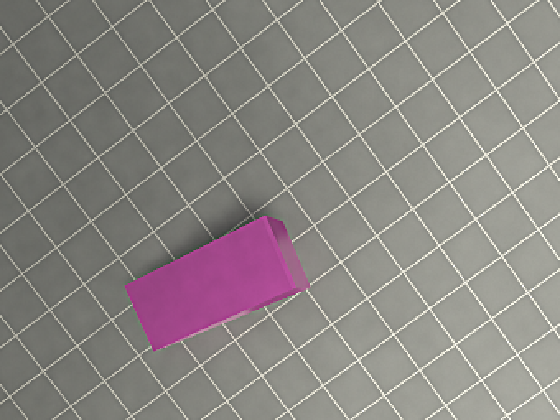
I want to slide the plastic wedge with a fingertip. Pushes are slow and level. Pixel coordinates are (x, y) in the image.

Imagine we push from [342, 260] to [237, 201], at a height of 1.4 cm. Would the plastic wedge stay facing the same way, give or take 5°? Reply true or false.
false
